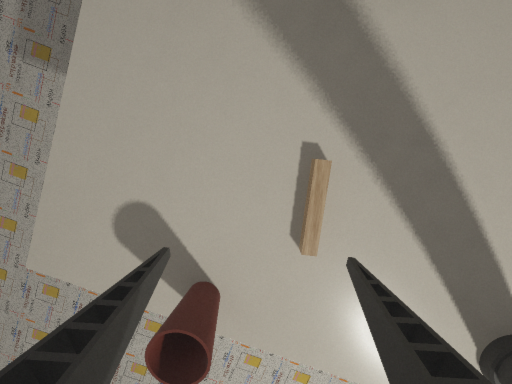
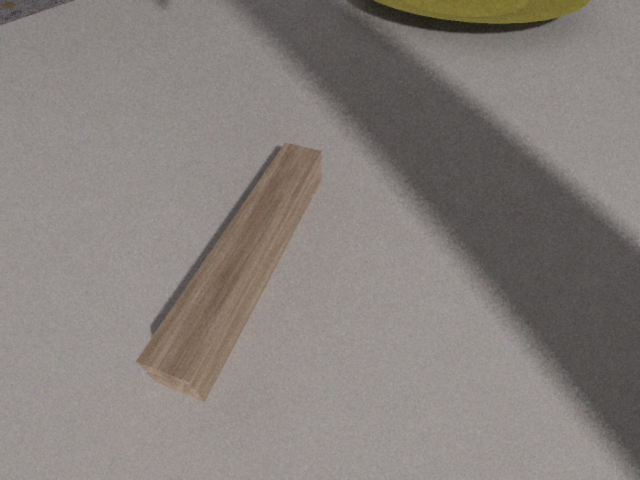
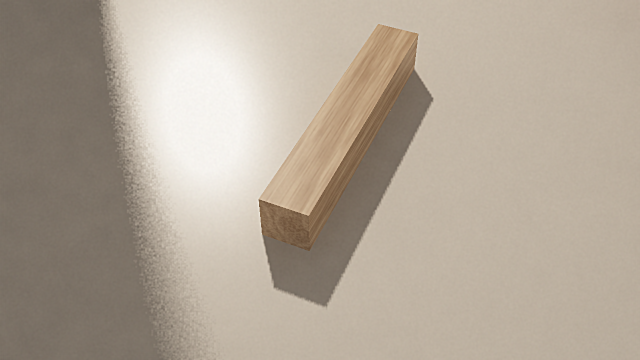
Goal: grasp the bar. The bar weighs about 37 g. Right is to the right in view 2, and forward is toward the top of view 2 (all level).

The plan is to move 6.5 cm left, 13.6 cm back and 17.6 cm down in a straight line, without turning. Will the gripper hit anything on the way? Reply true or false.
true
